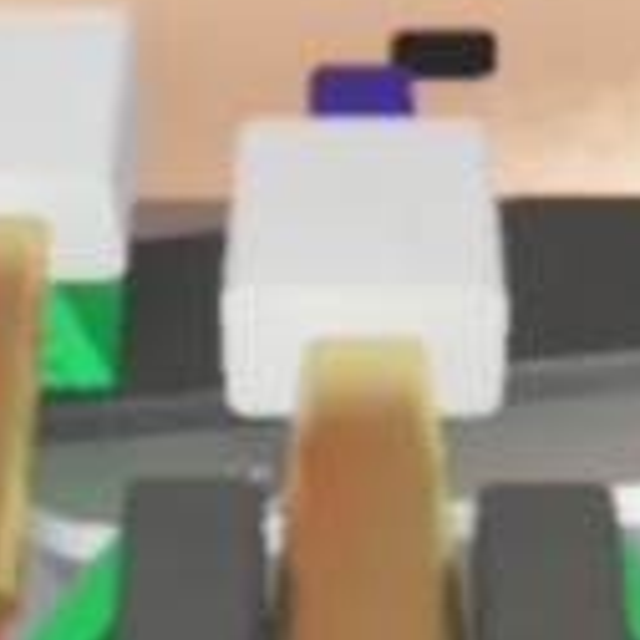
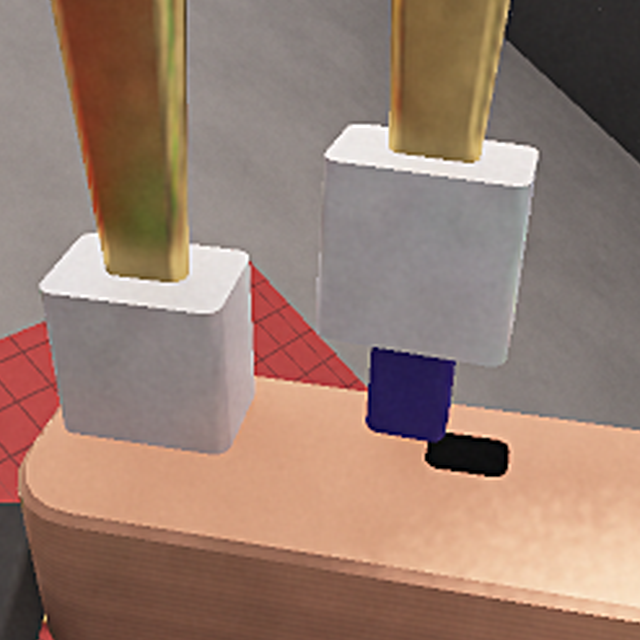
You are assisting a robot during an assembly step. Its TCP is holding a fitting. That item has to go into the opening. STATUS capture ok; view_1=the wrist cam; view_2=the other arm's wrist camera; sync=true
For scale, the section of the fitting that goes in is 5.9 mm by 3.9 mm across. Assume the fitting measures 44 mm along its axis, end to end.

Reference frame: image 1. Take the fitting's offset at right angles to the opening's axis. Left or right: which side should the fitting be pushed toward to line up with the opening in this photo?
right
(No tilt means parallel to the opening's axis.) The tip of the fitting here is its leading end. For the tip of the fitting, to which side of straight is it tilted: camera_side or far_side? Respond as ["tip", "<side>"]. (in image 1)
["tip", "far_side"]
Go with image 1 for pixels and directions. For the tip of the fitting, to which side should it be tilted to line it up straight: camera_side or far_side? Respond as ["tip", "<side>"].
["tip", "camera_side"]
